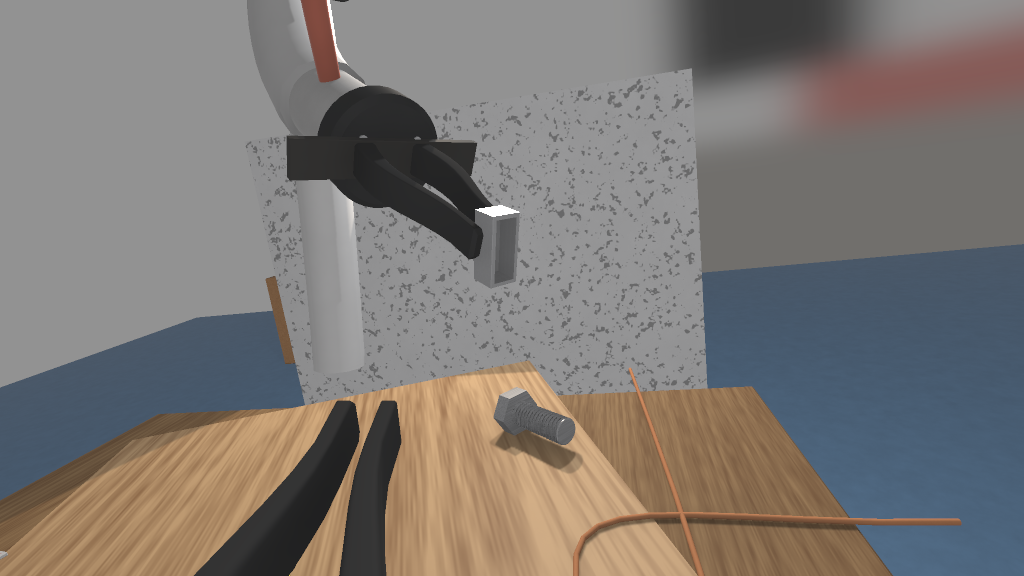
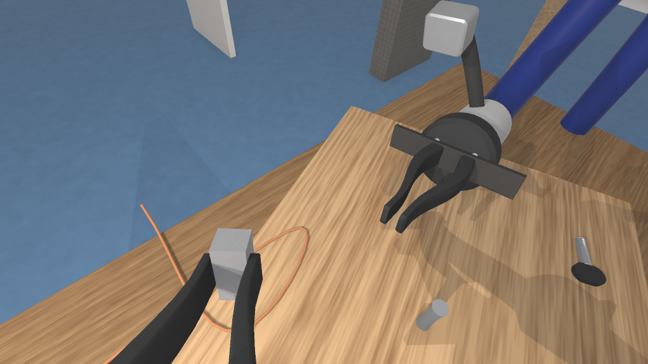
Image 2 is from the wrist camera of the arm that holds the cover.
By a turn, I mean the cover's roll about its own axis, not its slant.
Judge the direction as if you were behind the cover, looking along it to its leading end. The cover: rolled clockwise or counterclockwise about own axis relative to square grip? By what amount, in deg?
Clockwise, 4°
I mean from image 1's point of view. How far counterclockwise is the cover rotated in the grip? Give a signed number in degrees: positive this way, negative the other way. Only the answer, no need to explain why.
4
